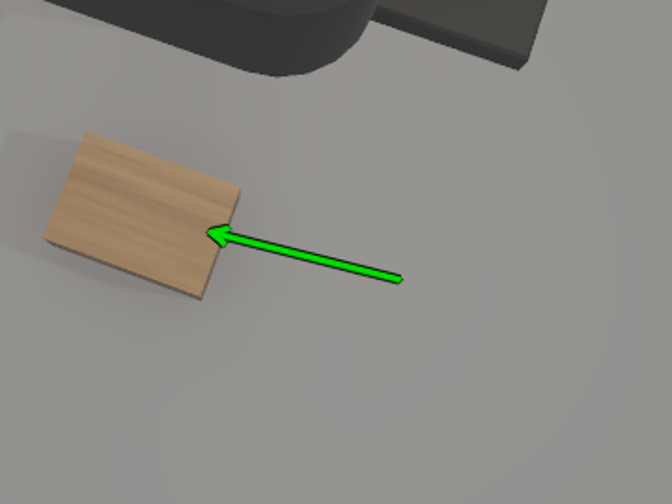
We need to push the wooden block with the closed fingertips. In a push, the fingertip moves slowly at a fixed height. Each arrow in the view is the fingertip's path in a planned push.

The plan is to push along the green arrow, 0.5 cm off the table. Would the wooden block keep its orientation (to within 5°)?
Yes.
